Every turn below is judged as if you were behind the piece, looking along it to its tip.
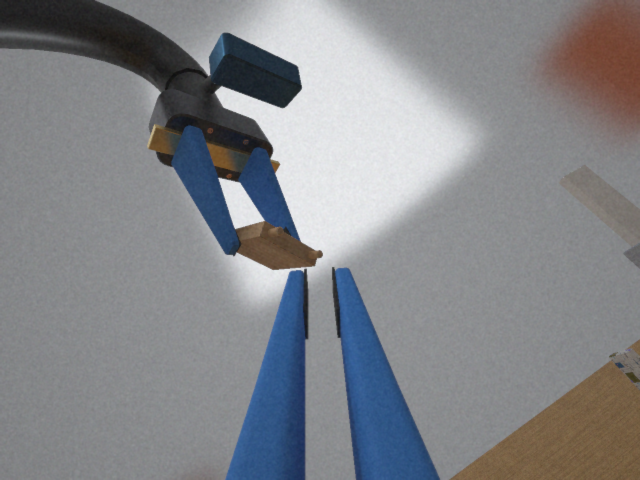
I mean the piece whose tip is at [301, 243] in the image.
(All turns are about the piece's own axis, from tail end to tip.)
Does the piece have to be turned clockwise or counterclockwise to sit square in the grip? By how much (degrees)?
Clockwise, 19.8°
